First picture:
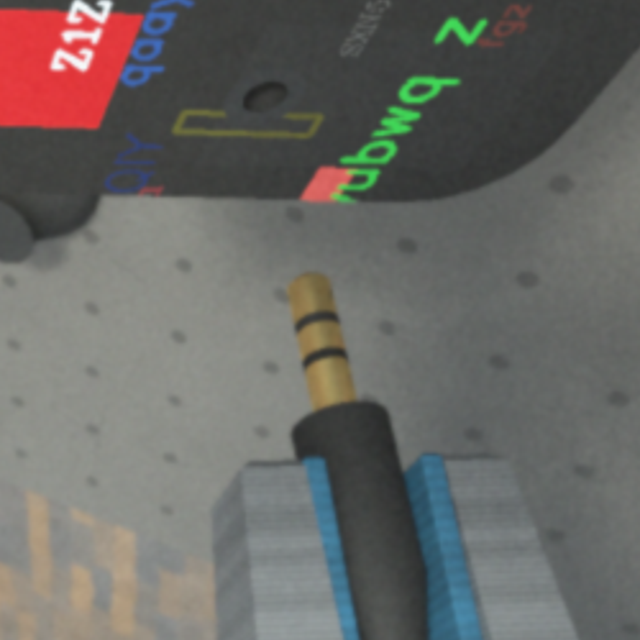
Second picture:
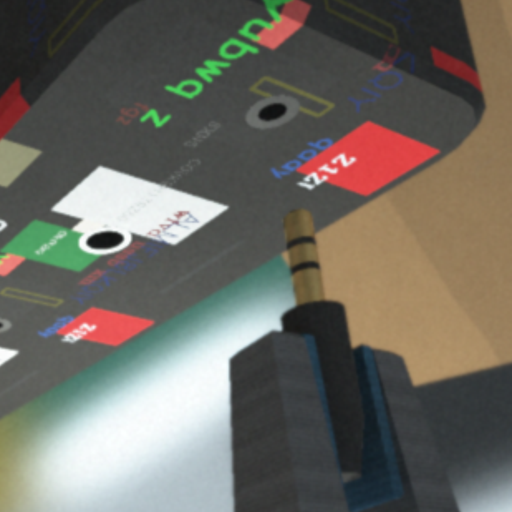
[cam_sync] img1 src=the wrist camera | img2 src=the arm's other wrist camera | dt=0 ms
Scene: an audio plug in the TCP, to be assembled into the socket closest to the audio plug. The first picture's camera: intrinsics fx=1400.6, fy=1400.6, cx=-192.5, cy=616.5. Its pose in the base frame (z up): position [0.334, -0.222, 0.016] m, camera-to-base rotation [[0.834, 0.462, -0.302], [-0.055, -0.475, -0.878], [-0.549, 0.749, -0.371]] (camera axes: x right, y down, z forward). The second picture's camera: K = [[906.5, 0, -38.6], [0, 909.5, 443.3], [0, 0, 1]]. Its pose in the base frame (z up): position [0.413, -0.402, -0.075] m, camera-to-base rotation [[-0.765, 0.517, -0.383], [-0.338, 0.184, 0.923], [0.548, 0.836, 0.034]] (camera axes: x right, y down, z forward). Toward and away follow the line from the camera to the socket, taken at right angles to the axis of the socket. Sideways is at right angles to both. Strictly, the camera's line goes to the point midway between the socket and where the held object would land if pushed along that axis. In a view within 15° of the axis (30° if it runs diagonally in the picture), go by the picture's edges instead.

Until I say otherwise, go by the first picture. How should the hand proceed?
Shift the audio plug 2.9 mm towards the camera. Then slide it straight in.
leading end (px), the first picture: (307, 280)
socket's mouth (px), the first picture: (264, 96)
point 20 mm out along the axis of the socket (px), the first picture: (307, 286)
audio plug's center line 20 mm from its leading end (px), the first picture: (354, 490)
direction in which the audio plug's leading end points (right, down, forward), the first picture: [-0.05, -0.92, 0.38]
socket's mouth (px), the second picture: (272, 111)
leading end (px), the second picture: (296, 214)
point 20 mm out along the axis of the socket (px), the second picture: (292, 242)
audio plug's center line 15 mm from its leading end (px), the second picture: (313, 321)
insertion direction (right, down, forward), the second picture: [-0.03, -0.95, 0.30]
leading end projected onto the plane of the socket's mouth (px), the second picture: (278, 98)
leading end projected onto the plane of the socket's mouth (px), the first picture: (270, 116)
